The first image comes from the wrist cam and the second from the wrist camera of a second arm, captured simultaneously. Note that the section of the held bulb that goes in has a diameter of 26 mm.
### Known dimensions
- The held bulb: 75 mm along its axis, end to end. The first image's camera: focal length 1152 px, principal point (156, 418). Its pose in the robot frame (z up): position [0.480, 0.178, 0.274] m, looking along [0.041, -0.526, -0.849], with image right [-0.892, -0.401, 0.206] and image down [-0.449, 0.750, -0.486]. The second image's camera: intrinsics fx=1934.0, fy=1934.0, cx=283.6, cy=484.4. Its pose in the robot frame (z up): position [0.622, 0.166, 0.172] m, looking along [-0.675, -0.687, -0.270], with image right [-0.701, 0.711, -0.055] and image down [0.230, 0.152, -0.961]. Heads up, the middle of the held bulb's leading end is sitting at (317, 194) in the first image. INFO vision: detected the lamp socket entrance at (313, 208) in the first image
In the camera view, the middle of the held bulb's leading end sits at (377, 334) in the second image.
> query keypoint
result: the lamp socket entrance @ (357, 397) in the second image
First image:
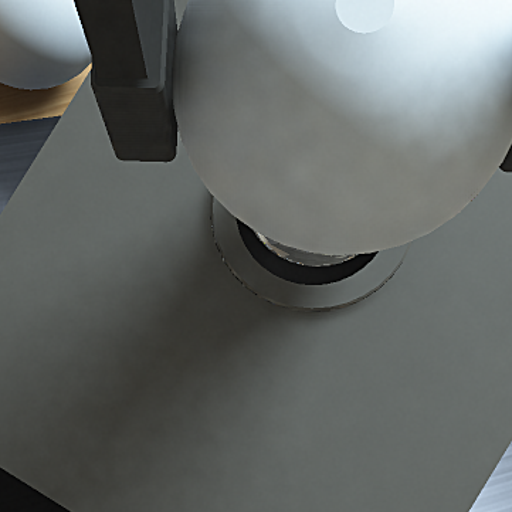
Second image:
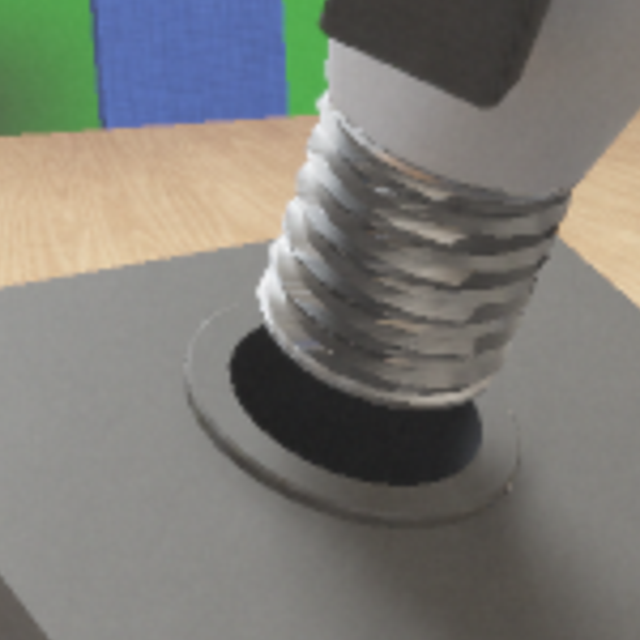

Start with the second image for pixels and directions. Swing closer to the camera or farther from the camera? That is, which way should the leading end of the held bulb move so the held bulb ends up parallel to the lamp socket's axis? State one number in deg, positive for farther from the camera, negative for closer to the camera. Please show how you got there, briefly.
If it were straight, the held bulb would be seen about 57° from end-on
It's seen about 57° from end-on
Its back end leans 57 - 57 = 0°
Answer: 0

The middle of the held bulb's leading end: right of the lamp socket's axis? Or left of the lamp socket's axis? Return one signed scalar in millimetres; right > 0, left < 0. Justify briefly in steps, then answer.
Leading end at (377, 334), lamp socket at (357, 397)
Gap along the axis ≈ 8.0 mm
Pushed straight in, it lands at (354, 395)
Its miss has a component of 3.2 px left
Scale that way ≈ 9.69 px/mm
Offset = 3.2 / 9.69 = 0.3 mm
Answer: -0.3
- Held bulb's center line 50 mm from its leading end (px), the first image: (343, 89)
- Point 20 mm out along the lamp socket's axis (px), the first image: (322, 176)
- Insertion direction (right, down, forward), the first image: [0.07, 0.07, 1.00]
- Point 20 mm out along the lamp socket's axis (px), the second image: (418, 238)
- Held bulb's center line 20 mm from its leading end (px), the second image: (441, 167)
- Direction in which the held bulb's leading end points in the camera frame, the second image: [-0.27, 0.74, 0.61]
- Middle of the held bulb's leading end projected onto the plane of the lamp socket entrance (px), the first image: (313, 206)
